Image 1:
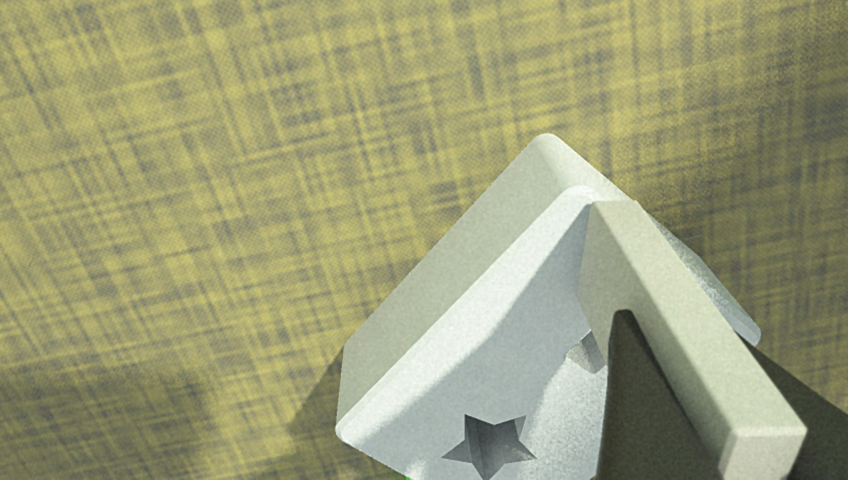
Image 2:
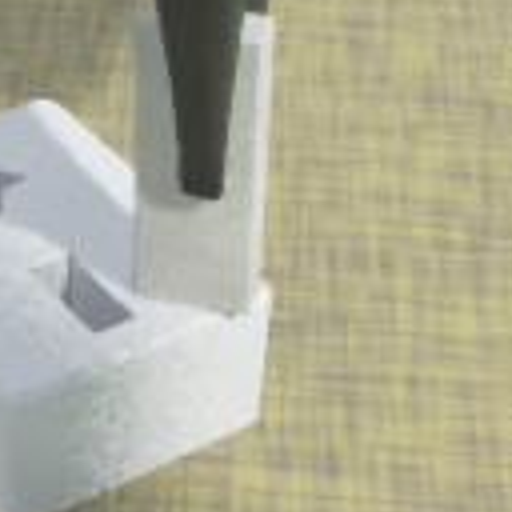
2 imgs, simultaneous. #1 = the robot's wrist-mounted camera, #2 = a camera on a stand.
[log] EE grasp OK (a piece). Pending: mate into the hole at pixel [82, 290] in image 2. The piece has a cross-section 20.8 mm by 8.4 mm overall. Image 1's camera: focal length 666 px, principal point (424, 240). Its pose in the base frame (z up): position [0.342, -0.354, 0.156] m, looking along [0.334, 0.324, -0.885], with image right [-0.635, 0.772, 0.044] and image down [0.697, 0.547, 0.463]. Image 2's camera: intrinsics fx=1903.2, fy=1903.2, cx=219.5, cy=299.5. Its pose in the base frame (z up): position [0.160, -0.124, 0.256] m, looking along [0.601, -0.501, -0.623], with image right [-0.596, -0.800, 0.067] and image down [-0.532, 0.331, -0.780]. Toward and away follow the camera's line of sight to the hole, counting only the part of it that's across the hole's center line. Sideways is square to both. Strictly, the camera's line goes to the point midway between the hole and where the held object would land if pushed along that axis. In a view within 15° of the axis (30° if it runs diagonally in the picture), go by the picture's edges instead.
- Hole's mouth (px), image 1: (617, 333)
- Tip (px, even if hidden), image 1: (605, 249)
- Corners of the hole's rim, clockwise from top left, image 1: (565, 357), (642, 286), (672, 310), (594, 377)
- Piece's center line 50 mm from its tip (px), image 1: (726, 463)
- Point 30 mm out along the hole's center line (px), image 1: (674, 445)
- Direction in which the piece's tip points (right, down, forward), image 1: [-0.05, -0.49, 0.87]
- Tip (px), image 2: (197, 292)
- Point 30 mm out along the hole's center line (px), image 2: (86, 148)
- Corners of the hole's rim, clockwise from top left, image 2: (28, 267), (69, 251), (136, 314), (95, 331)
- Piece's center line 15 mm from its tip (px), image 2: (199, 223)
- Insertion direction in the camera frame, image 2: [-0.07, 0.78, 0.62]
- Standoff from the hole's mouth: 0.5 mm
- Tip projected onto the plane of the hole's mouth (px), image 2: (196, 295)
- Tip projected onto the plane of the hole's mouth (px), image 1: (604, 248)
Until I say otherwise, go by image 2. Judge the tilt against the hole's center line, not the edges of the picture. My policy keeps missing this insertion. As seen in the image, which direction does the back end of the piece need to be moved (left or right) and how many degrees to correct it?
Right, 2 degrees
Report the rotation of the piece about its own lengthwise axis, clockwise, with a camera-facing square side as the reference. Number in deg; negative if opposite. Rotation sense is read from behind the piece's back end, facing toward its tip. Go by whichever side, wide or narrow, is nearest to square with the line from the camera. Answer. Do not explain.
15
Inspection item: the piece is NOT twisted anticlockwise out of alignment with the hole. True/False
False
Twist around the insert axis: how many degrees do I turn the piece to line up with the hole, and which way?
38°, clockwise
